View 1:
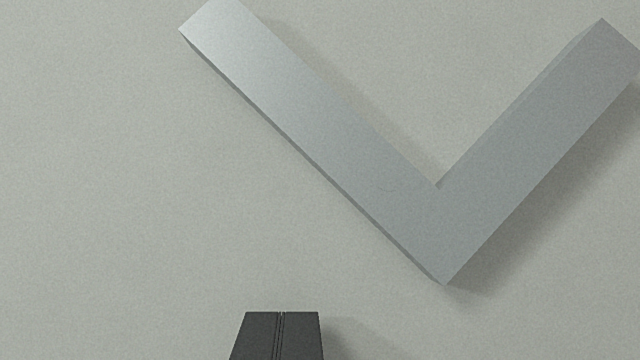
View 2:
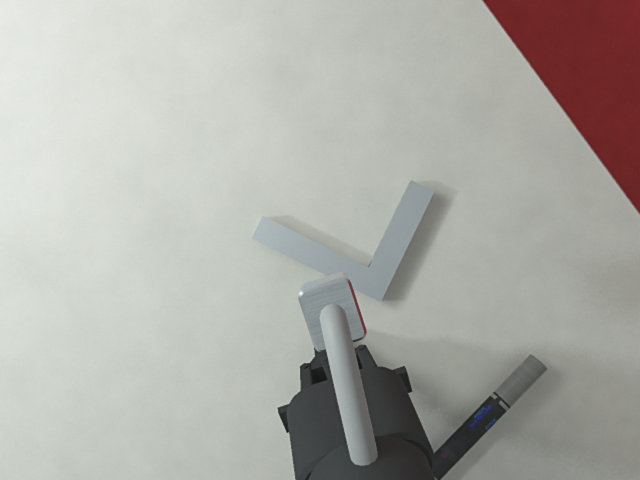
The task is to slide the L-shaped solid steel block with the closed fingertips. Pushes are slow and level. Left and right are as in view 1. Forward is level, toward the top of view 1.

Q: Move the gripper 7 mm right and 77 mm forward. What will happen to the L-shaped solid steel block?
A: It slides, and turns clockwise by about 25° (seen from above).
